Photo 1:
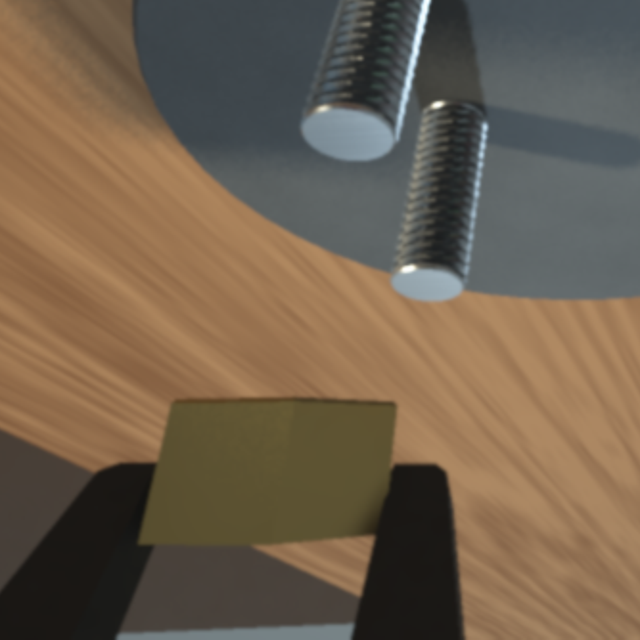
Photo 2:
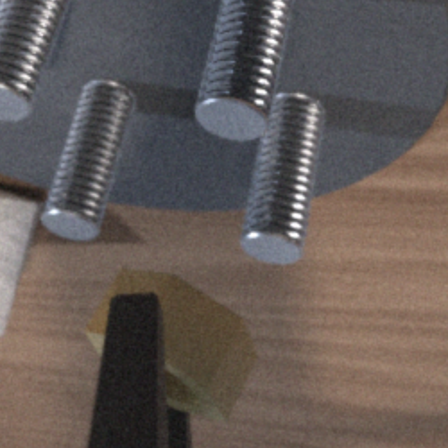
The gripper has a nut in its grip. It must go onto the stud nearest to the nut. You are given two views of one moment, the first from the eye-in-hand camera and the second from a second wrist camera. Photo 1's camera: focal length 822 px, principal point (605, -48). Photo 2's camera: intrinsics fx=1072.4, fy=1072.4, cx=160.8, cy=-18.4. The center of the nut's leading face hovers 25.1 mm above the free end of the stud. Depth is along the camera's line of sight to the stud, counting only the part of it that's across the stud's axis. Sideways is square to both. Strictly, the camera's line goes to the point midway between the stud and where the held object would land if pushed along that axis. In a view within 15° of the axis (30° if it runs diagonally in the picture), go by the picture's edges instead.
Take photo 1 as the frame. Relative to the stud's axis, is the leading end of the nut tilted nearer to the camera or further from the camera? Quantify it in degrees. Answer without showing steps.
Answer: 15° nearer
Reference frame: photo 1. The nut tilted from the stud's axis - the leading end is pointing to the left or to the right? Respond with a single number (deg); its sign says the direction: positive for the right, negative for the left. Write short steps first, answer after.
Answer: Leading end at (284, 403)
10 mm back along its center line: (258, 559)
If it were straight, that would be at (244, 557)
The difference has a component of 14.9 px to the right
At about 14.6 px/mm, that's 14.9 / 14.6 = 1.0 mm
Its tail end leans asin(1.0 / 10) = 6° that way, so its leading end points to the left
Answer: -6
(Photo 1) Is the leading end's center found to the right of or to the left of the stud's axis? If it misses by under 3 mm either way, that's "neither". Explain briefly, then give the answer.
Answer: Leading end at (284, 403), stud at (348, 135)
Gap along the axis ≈ 25.1 mm
Pushed straight on, it lands at (355, 135)
Its miss has a component of 7.5 px to the right
Scale that way ≈ 10.15 px/mm
Offset = 7.5 / 10.15 = 0.7 mm
Answer: neither
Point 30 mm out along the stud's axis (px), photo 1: (255, 473)
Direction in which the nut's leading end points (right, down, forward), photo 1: [-0.01, -0.85, 0.52]
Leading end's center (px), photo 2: (190, 309)
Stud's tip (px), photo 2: (231, 121)
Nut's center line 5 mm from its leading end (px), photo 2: (169, 348)
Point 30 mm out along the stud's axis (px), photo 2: (180, 348)
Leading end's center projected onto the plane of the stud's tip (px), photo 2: (231, 124)
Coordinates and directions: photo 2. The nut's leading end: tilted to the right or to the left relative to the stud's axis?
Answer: Right
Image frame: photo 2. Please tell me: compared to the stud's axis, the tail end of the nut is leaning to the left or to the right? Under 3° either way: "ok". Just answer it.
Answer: Left
